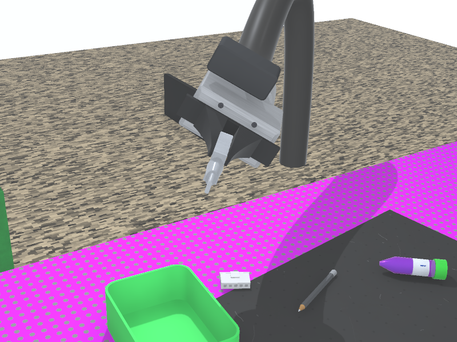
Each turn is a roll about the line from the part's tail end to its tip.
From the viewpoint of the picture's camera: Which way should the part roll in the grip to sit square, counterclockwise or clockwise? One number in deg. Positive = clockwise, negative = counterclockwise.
10
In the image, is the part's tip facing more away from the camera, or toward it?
toward
